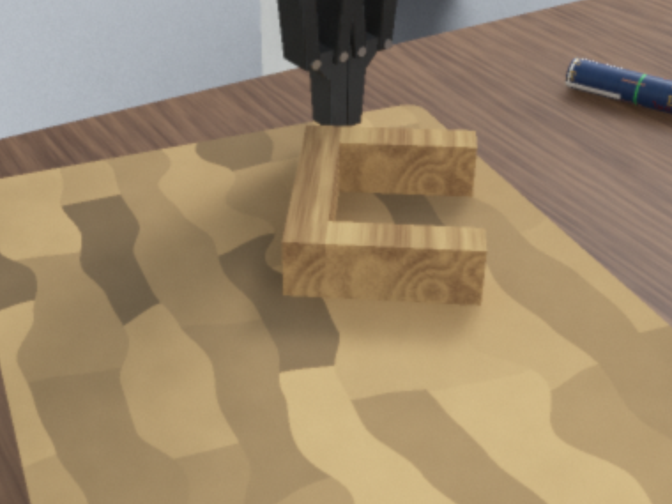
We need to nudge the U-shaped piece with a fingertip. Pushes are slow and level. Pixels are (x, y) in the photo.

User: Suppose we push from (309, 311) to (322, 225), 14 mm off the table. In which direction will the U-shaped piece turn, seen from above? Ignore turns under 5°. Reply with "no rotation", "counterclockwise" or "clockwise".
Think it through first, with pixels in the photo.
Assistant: In the photo, it goes mostly up.
The center of mass is at (364, 206).
The push's line passes left of the center of mass.
Pushing up, left of the center of mass, turns it clockwise.
Answer: clockwise
